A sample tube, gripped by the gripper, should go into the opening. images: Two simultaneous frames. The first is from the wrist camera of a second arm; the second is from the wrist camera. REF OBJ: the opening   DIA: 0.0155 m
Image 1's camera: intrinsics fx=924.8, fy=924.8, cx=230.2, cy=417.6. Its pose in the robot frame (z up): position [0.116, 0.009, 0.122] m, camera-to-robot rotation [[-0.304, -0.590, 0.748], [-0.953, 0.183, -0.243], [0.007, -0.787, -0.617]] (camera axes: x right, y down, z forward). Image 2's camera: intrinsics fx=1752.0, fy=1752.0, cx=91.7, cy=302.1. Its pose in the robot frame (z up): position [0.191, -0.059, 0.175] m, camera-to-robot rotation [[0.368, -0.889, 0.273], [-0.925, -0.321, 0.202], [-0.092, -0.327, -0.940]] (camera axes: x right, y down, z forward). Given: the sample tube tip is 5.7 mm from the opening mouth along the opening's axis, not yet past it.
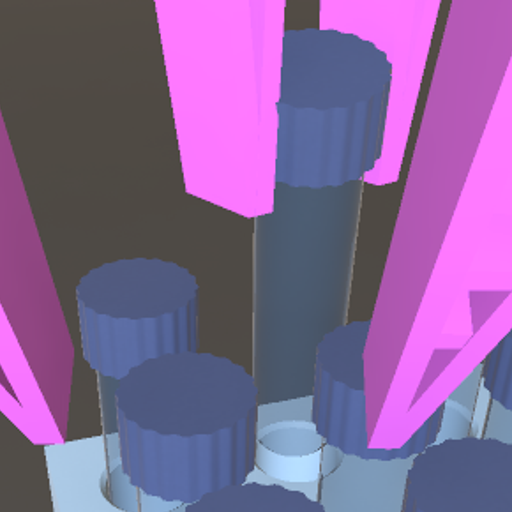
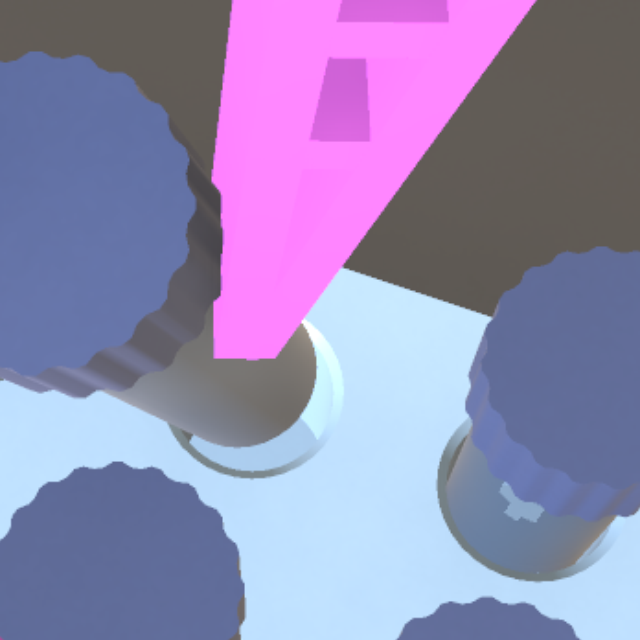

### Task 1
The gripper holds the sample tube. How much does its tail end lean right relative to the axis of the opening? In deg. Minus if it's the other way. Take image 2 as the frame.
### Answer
-8.9
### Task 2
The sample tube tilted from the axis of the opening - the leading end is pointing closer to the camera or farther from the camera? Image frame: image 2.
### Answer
farther
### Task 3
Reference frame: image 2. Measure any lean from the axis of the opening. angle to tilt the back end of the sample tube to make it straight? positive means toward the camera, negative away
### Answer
-9.4°
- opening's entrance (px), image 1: (296, 450)
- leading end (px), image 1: (292, 427)
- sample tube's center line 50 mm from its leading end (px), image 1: (307, 197)
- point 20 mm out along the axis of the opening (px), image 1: (302, 359)
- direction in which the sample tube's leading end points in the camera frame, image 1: [0.01, 0.63, 0.78]
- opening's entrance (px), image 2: (251, 389)
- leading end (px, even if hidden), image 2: (239, 370)
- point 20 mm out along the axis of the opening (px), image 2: (250, 323)
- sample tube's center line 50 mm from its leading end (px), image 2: (113, 273)
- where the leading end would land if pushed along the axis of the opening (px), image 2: (240, 387)
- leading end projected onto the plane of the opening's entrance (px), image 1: (290, 451)
